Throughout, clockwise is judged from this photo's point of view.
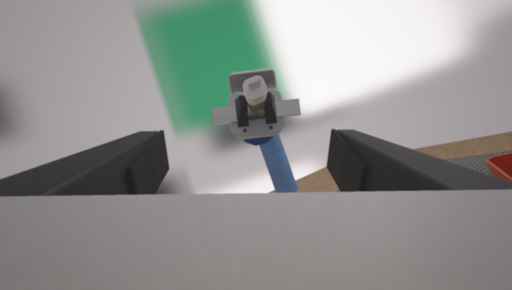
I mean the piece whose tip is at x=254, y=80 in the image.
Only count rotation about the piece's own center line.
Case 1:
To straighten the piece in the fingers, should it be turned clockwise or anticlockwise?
clockwise

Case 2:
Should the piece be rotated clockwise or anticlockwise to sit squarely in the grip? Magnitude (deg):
17.3° clockwise
